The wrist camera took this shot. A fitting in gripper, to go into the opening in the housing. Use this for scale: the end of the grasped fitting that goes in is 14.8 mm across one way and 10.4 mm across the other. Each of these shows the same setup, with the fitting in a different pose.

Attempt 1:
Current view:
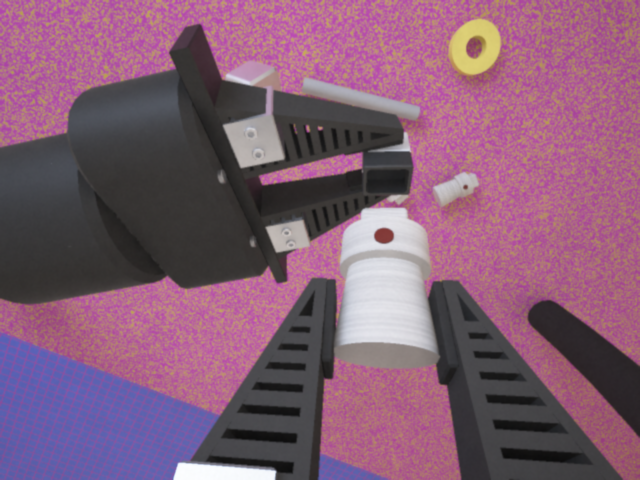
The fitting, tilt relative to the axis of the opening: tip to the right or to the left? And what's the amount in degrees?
3° right

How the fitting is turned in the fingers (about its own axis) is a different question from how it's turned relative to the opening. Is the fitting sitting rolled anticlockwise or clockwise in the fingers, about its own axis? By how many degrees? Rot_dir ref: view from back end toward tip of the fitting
4° anticlockwise
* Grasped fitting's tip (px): (384, 218)
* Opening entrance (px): (387, 181)
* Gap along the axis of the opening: 20.1 mm

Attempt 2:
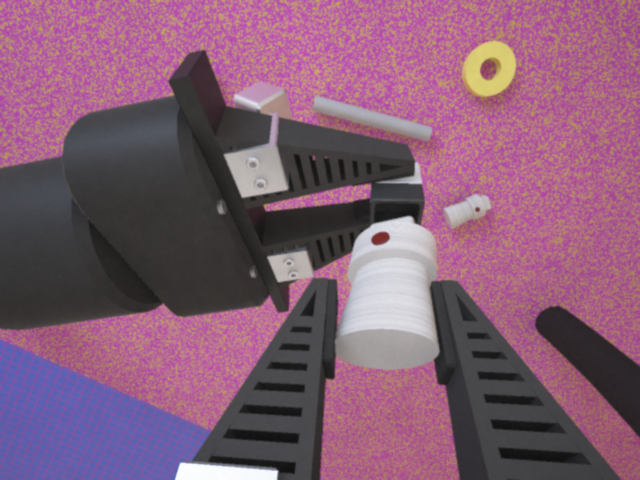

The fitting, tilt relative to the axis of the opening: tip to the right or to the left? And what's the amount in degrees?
6° right

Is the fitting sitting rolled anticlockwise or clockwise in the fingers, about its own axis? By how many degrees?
21° anticlockwise

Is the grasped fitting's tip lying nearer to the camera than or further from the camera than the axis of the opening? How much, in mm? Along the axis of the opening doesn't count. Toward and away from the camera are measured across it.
1.7 mm further
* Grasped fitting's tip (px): (395, 231)
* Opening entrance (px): (396, 215)
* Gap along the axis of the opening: 6.3 mm

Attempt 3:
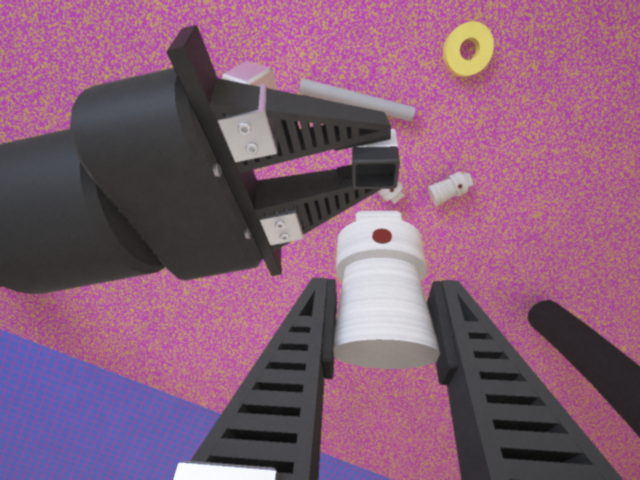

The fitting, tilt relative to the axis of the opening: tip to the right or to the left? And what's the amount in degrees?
0°

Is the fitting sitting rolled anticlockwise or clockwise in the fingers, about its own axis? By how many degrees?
0°

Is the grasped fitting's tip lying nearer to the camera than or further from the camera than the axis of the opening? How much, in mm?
0.0 mm
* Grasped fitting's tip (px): (377, 222)
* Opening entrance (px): (375, 175)
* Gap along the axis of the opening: 26.4 mm

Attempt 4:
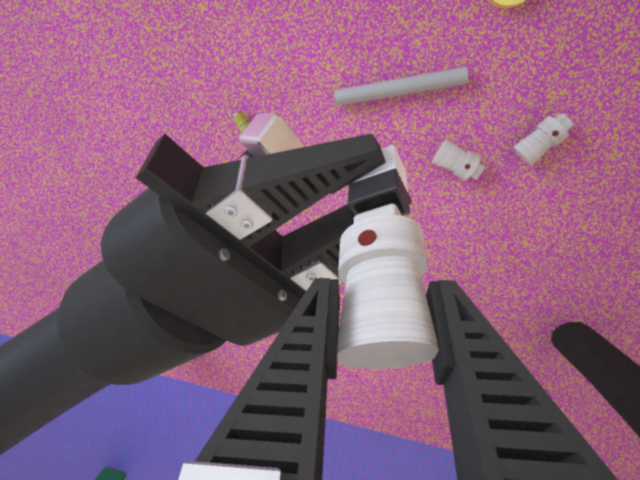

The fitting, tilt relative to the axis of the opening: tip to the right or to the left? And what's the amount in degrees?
0°

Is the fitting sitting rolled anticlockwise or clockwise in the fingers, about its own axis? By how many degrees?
25° anticlockwise

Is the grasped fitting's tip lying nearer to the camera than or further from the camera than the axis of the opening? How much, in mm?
0.1 mm further
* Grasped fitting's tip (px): (379, 219)
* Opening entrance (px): (379, 208)
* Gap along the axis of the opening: 4.8 mm

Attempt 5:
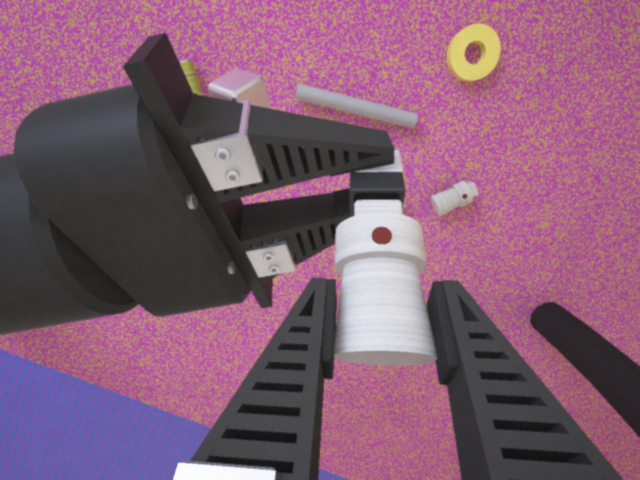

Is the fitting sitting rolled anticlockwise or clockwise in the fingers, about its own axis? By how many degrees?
0°

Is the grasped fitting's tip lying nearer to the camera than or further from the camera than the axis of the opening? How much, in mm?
2.2 mm nearer
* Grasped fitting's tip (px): (377, 209)
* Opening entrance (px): (376, 205)
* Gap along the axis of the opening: 4.5 mm

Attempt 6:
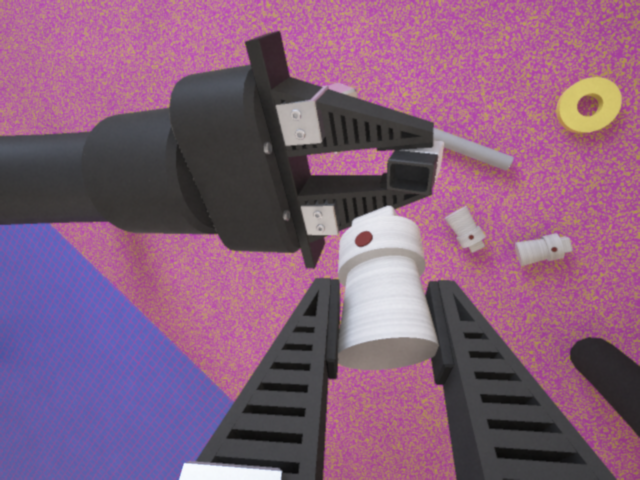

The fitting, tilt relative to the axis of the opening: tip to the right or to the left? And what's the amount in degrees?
22° left

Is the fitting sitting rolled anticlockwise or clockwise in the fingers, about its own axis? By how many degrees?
28° anticlockwise

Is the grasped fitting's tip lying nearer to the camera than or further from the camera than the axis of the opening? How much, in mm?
2.1 mm further
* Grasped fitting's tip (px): (377, 222)
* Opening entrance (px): (408, 177)
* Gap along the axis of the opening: 31.9 mm

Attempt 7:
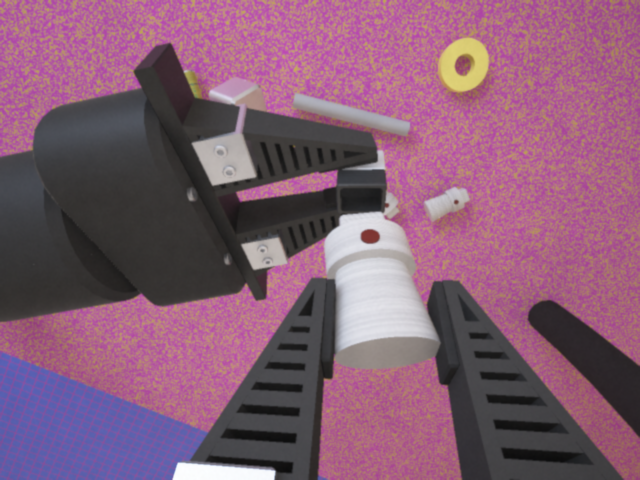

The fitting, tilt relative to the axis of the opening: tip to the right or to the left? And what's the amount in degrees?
8° left

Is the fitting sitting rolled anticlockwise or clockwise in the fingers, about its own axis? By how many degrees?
0°

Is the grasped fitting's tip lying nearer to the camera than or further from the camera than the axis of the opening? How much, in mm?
0.2 mm nearer
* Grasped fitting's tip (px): (361, 224)
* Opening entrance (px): (361, 200)
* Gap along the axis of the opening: 13.6 mm
